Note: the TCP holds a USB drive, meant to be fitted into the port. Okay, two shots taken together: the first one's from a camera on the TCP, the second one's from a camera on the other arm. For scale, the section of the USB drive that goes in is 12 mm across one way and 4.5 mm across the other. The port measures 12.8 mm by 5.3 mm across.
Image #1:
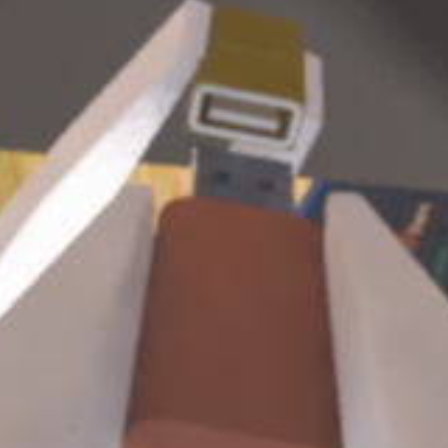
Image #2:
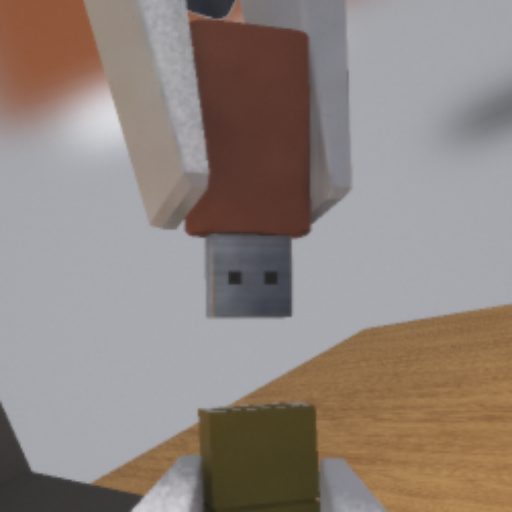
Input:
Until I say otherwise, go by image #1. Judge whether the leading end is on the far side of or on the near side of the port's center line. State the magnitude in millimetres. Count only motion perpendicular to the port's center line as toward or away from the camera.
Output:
0.1 mm to the near side
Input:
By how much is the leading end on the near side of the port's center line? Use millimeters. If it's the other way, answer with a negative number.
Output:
+0.1
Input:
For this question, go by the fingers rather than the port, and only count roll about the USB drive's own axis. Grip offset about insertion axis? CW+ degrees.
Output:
+10°
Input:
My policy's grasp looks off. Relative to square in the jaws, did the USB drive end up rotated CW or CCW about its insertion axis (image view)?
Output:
CW
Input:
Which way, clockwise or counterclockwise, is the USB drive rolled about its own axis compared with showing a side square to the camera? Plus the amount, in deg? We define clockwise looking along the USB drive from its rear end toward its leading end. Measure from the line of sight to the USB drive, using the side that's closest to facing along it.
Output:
10° clockwise
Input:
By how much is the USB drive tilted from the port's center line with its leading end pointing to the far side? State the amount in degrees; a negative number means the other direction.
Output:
-4
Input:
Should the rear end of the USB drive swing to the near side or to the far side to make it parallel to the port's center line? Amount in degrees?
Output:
4° to the near side
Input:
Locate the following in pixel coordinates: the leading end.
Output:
[241, 167]
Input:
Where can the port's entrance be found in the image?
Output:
[245, 116]
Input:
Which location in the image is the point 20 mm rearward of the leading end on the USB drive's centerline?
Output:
[237, 284]
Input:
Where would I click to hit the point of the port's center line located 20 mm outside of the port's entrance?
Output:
[242, 200]
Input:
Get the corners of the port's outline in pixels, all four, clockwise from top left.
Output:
[202, 90], [295, 109], [286, 142], [195, 124]
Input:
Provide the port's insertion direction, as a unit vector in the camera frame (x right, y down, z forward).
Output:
[0.08, -0.37, 0.93]
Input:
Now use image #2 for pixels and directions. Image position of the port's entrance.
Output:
[255, 407]
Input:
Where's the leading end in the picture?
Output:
[249, 317]
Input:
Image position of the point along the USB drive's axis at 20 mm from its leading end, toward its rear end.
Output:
[247, 179]
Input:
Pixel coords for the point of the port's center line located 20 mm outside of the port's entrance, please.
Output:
[249, 270]
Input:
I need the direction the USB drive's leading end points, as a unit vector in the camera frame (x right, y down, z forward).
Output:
[0.01, 1.00, 0.03]
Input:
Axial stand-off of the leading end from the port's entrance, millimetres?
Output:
13.0 mm
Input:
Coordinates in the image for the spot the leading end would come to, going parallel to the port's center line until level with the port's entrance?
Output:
[253, 407]
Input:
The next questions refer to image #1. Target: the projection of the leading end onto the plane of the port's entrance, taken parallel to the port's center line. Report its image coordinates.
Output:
[242, 116]
